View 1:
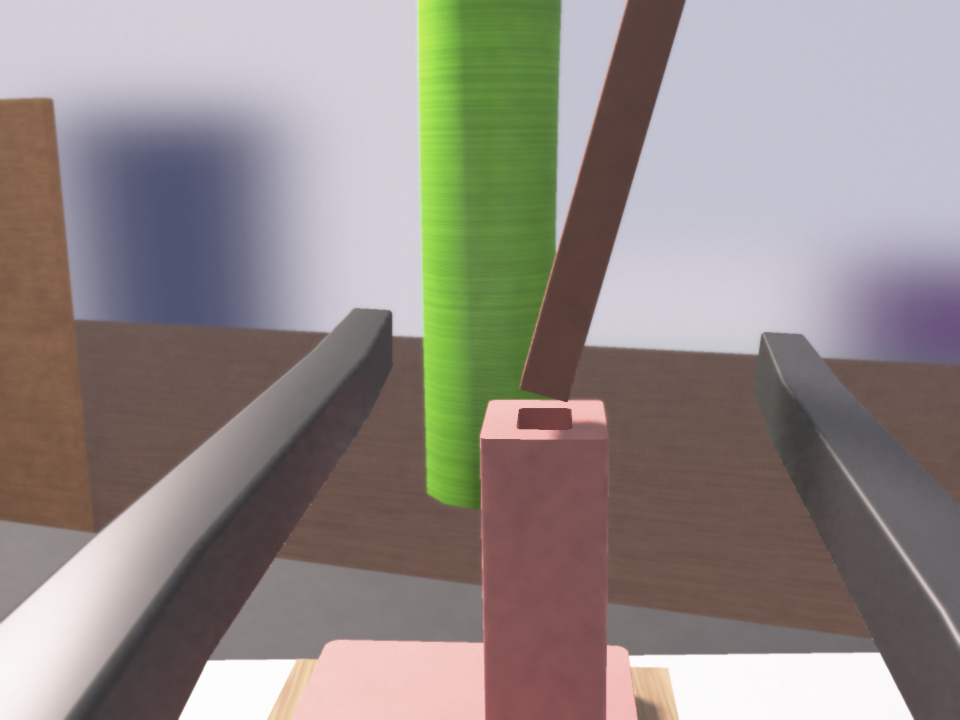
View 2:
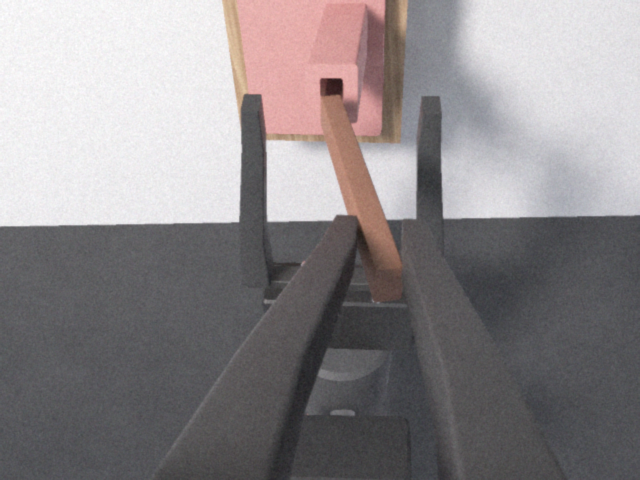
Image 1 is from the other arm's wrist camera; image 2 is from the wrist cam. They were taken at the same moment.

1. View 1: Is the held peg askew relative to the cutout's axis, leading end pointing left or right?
left

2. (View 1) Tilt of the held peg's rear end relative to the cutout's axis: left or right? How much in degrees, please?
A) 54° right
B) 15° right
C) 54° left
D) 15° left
B

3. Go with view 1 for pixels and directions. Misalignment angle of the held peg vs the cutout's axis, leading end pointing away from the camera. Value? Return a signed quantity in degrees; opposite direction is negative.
+3

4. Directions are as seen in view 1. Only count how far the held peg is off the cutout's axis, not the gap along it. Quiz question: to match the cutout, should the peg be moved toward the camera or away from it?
Away from it

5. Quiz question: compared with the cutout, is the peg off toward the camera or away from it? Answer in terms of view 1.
Toward it
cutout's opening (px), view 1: [544, 418]
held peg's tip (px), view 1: [545, 384]
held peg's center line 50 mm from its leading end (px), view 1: [642, 44]
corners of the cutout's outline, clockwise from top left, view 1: [519, 407], [571, 408], [573, 429], [515, 429]
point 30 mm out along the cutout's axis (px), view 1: [544, 220]
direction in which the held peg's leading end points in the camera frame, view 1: [-0.25, 0.93, 0.27]
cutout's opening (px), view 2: [331, 94]
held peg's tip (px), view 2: [330, 110]
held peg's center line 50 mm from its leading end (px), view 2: [359, 198]
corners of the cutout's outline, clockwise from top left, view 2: [319, 77], [343, 78], [343, 111], [320, 110]
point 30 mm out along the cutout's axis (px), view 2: [322, 137]
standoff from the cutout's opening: 6.0 mm
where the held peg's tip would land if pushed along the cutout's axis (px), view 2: [332, 102]
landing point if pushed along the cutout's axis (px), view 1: [545, 423]
